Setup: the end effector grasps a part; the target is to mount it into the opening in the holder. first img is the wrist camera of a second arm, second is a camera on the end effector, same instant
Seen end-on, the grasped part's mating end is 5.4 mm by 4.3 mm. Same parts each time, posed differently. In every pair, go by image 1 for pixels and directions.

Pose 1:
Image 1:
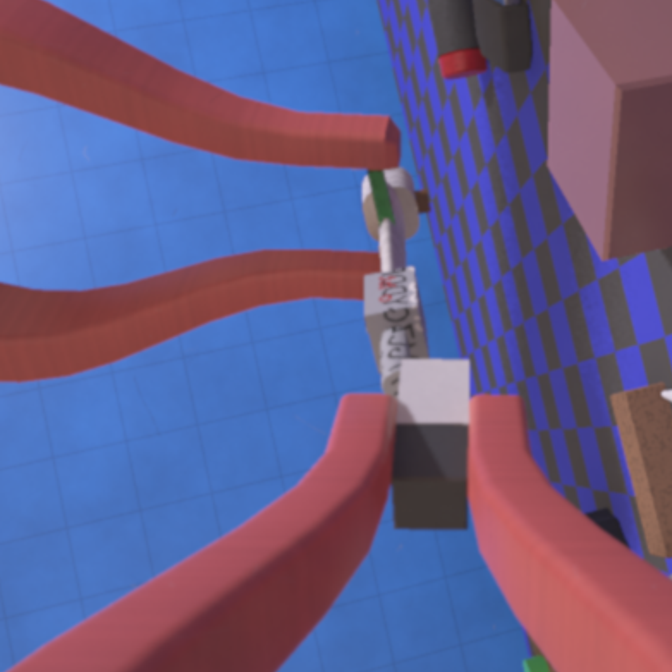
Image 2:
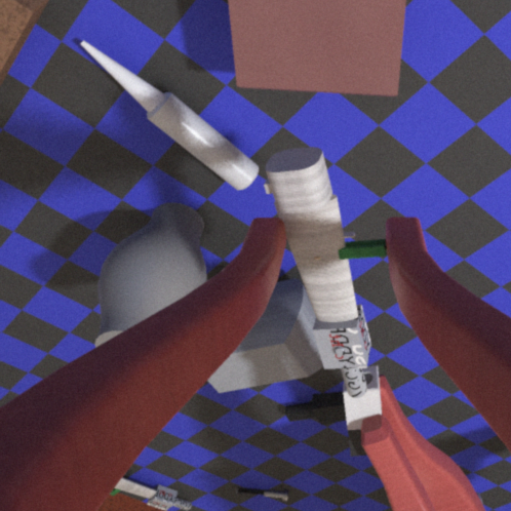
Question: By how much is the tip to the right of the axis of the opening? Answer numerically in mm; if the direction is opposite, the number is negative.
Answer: -5.2
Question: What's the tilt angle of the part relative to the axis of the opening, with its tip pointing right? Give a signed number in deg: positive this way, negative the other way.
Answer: 5
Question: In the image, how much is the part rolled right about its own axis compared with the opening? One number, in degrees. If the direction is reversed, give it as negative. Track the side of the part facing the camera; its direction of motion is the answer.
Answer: -10
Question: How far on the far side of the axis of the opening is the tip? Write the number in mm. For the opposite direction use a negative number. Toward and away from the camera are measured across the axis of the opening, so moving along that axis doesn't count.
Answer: 1.3
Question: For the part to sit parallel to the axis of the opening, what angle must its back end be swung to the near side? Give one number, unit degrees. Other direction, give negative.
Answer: 7
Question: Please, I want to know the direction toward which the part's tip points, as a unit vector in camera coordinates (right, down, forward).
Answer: [0.11, 0.50, -0.86]

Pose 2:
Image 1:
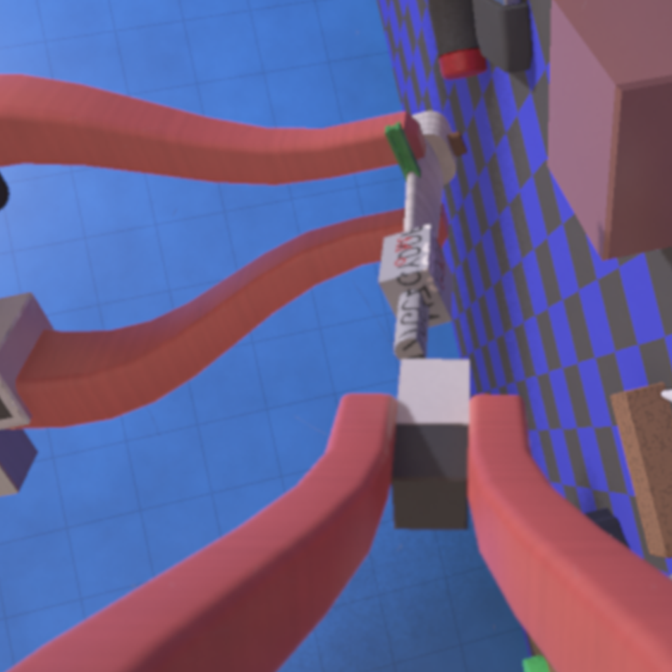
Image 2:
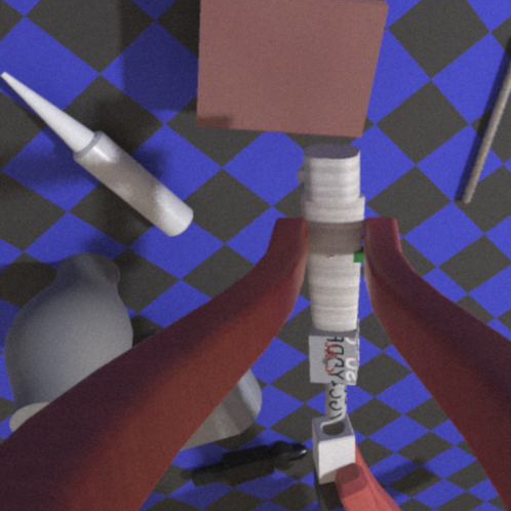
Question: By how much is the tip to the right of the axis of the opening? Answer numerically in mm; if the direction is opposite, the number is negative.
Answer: -3.9
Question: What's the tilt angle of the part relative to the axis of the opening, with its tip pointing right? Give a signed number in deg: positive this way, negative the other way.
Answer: 0
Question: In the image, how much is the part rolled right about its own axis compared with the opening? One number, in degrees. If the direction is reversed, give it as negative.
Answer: -20
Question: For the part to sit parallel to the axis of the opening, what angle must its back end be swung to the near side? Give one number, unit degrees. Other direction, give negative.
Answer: 0
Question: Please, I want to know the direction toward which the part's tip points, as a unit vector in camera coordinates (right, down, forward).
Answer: [0.02, 0.60, -0.80]

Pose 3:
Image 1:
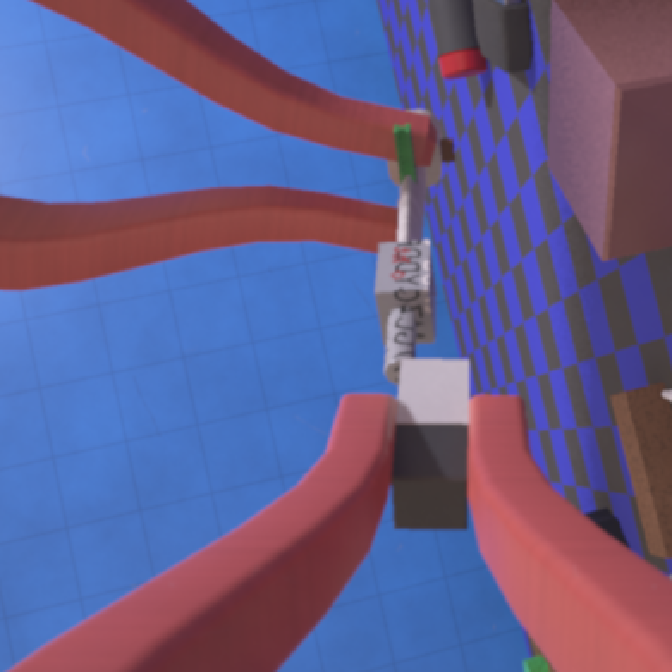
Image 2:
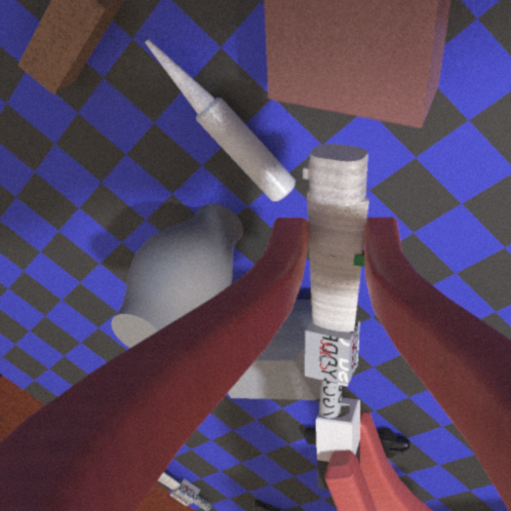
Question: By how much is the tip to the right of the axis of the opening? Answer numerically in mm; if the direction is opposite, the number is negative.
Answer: -5.0
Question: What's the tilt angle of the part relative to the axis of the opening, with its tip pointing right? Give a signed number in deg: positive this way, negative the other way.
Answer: 1
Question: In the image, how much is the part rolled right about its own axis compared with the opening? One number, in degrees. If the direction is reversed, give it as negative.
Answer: -5
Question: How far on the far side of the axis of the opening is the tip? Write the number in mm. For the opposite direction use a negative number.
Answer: 1.2
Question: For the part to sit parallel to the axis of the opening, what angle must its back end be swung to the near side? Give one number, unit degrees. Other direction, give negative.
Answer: -3
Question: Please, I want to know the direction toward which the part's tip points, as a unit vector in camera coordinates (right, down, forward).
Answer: [0.03, 0.63, -0.77]

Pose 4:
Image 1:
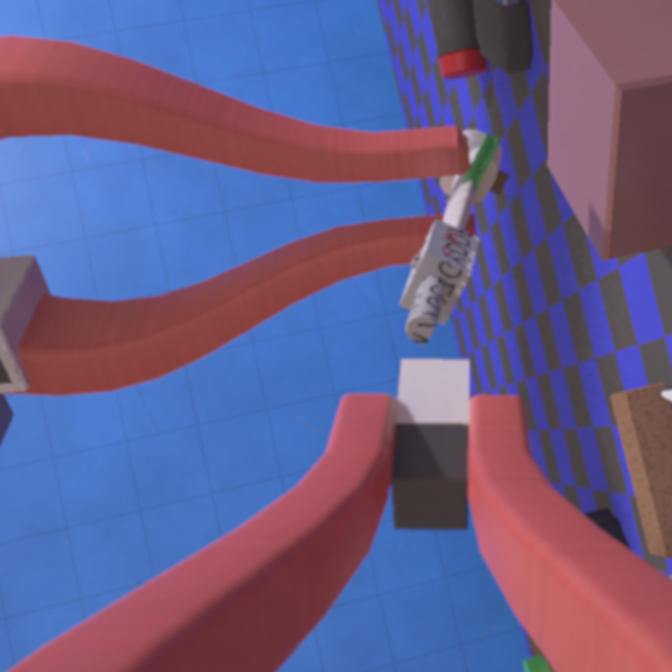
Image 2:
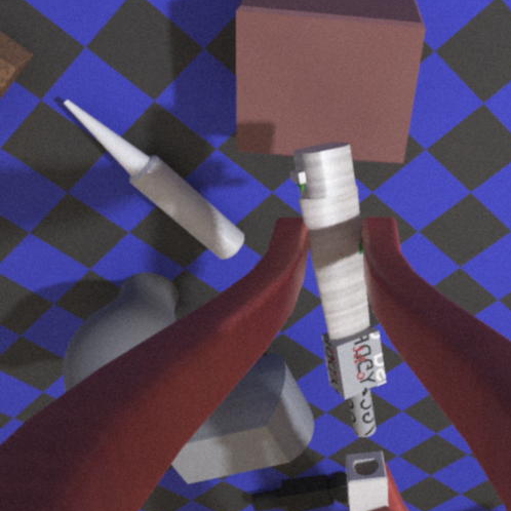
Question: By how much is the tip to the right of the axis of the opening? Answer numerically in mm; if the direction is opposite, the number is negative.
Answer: -2.4
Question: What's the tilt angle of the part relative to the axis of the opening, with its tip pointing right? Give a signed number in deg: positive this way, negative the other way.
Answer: -7
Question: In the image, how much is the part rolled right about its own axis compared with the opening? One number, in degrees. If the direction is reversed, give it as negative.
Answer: 23
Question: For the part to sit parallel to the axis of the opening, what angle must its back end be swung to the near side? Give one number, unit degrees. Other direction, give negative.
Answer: 5
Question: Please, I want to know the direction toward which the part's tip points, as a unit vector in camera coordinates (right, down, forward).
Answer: [-0.10, 0.51, -0.85]

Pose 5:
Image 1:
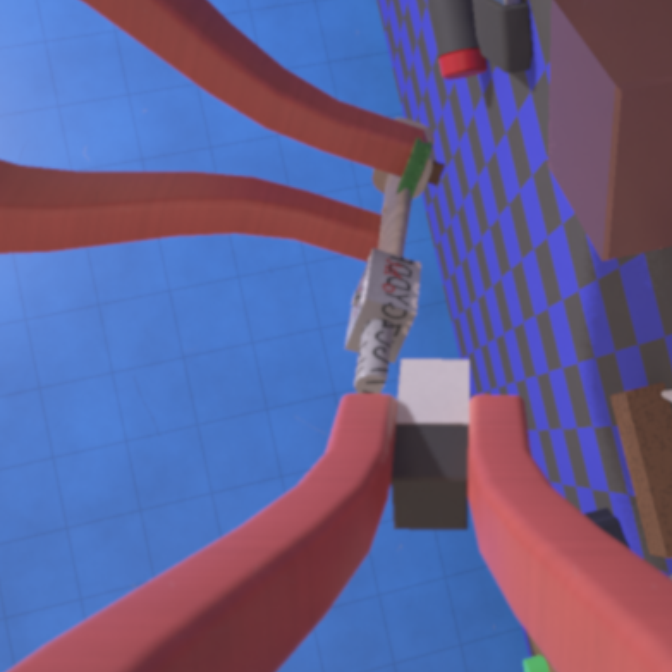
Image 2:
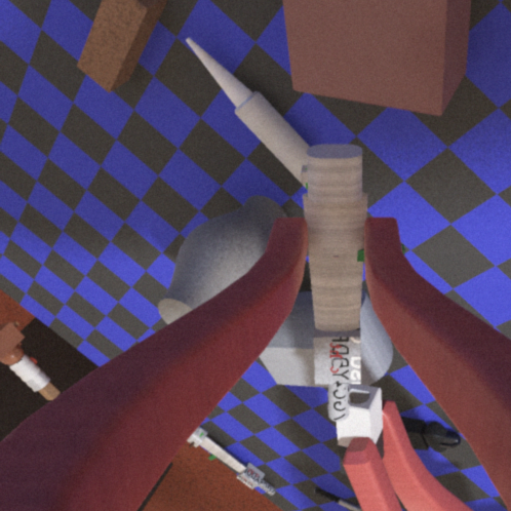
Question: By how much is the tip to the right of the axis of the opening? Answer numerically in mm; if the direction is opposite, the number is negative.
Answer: -9.2
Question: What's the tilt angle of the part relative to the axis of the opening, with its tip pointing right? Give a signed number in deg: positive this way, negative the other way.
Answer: -1
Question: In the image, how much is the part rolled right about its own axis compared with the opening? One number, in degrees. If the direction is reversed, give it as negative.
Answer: 20
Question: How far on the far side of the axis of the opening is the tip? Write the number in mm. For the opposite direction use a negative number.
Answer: 2.7
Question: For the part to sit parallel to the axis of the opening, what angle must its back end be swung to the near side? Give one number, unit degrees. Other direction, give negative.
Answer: -3
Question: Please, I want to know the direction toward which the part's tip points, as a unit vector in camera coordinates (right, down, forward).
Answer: [0.00, 0.63, -0.77]
